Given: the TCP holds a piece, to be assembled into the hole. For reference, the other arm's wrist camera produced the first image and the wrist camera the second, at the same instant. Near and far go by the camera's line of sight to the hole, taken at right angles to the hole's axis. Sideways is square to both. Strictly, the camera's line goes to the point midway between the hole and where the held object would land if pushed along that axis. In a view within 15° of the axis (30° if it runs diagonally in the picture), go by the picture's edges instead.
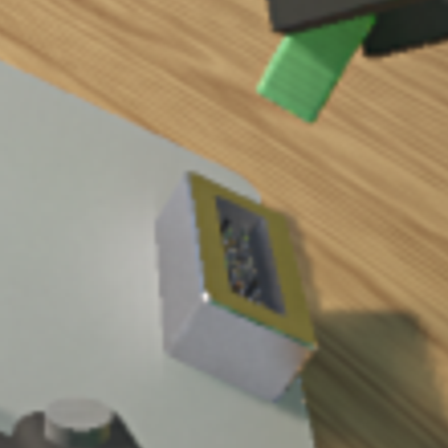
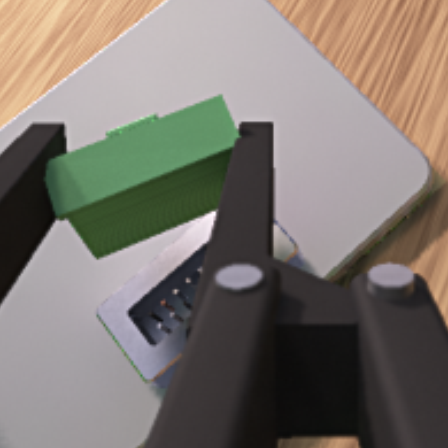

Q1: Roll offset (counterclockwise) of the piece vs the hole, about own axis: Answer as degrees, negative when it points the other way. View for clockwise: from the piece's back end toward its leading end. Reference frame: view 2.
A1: -17

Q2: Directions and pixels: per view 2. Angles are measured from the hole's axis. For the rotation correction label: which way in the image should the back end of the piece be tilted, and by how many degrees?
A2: Left, 7°

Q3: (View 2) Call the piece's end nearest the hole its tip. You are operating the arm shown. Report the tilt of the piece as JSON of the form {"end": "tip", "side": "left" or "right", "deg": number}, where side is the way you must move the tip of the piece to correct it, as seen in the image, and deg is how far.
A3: {"end": "tip", "side": "right", "deg": 7}

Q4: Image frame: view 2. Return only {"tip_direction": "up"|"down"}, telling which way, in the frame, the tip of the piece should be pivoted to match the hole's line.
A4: {"tip_direction": "up"}

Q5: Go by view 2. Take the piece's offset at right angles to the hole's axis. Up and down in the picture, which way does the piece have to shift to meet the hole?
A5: Down

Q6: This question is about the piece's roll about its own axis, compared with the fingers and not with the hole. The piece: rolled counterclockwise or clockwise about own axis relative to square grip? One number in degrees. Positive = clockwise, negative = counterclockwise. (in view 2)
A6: -24
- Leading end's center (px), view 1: (289, 93)
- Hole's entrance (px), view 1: (249, 252)
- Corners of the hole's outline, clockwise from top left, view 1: (214, 193), (265, 217), (287, 318), (230, 291)
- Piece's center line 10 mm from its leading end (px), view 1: (326, 29)
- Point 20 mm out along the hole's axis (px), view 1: (324, 136)
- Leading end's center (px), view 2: (165, 207)
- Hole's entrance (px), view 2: (196, 279)
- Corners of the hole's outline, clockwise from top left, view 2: (125, 311), (238, 213), (267, 247), (152, 348)
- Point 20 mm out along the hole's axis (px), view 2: (167, 253)
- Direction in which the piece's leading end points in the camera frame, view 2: [-0.02, 0.51, 0.86]
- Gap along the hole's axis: 22 mm
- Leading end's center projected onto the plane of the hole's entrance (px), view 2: (196, 240)
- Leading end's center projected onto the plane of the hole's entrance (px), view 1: (210, 219)
